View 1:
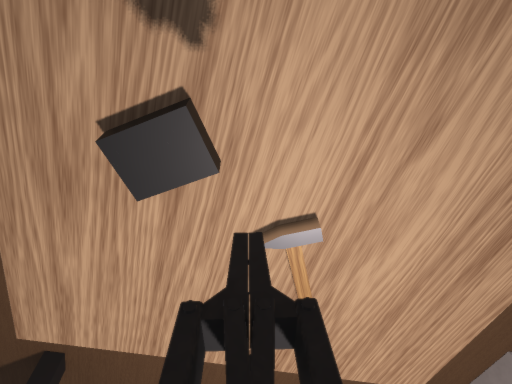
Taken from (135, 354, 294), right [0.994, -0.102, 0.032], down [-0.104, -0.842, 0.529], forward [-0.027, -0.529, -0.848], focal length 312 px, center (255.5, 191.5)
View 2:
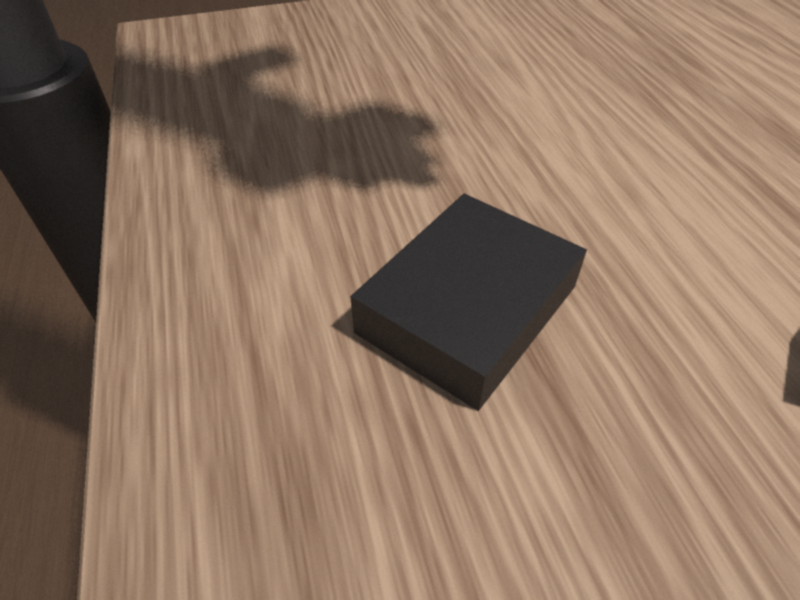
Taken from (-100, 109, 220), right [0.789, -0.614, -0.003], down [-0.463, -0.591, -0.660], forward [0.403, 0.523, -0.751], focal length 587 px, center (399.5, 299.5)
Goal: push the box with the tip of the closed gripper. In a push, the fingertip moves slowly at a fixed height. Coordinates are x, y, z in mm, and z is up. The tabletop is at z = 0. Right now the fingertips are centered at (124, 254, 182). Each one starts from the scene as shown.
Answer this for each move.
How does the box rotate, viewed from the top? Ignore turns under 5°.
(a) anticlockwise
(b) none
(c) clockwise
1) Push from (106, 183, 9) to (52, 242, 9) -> a
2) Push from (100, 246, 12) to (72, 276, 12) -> a
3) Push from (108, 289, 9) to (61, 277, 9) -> a
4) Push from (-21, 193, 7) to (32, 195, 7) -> a
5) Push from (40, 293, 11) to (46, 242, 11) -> c
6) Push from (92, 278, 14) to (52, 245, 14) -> b
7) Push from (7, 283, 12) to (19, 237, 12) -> a
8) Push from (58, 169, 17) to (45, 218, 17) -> b
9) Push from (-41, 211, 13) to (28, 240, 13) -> c
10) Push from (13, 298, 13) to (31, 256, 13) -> b
